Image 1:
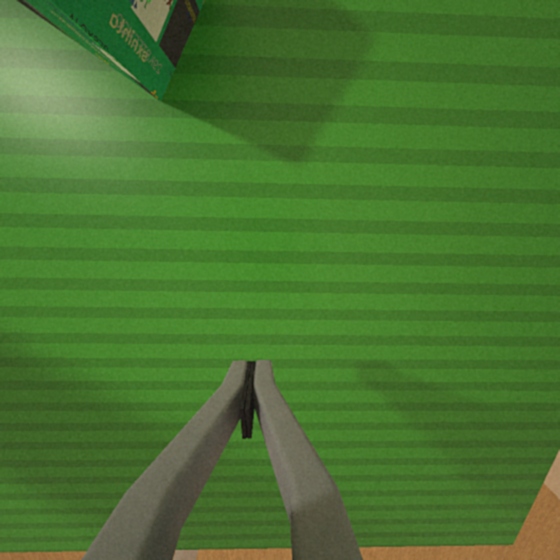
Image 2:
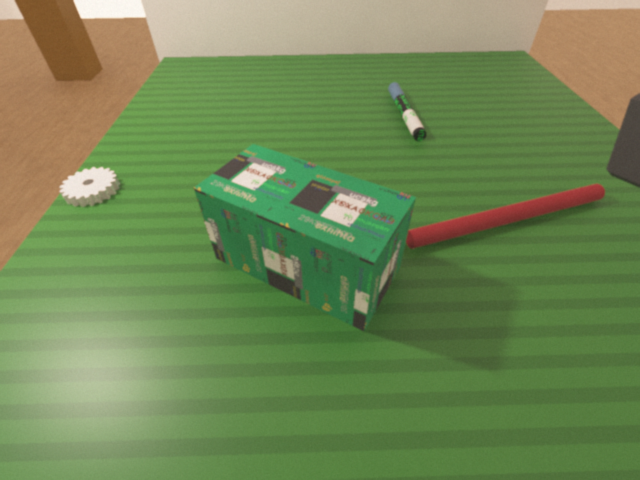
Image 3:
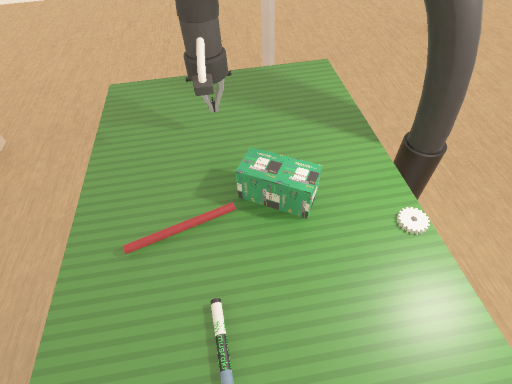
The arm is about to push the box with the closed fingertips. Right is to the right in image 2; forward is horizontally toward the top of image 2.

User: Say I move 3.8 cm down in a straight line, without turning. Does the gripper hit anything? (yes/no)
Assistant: no
